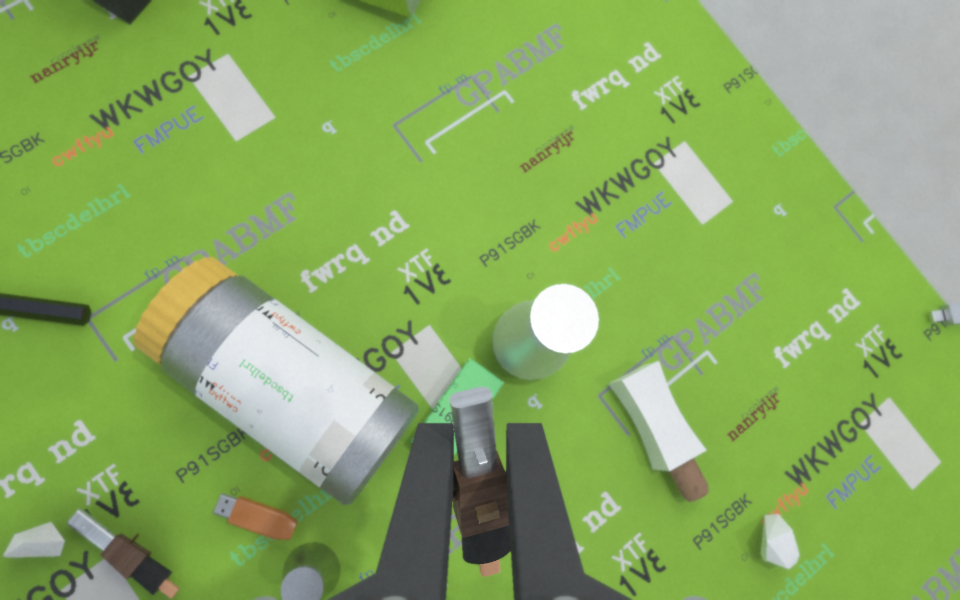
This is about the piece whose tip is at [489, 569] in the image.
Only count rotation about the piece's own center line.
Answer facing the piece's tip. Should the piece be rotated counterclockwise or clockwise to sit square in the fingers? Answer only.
Counterclockwise

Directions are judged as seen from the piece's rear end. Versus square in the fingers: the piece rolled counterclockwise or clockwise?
Counterclockwise
